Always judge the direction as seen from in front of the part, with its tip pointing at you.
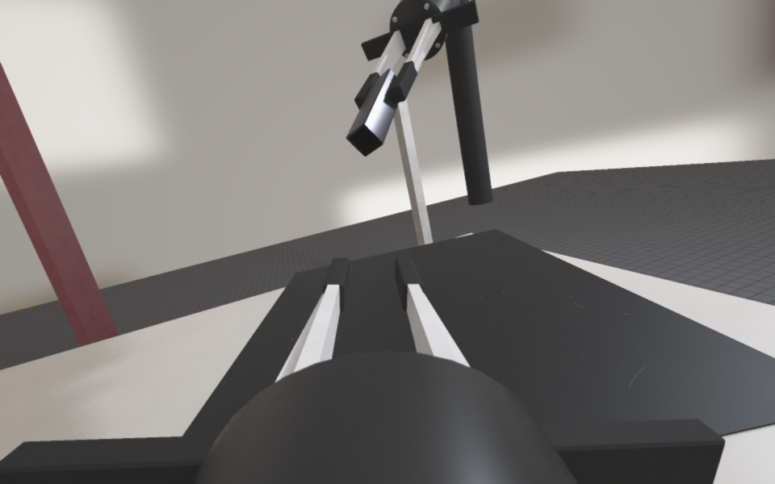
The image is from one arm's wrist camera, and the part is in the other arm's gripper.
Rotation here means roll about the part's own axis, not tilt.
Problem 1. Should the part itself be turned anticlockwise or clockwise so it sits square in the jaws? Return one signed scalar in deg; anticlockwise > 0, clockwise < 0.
-20
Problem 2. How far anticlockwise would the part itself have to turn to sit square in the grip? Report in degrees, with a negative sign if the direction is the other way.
-20
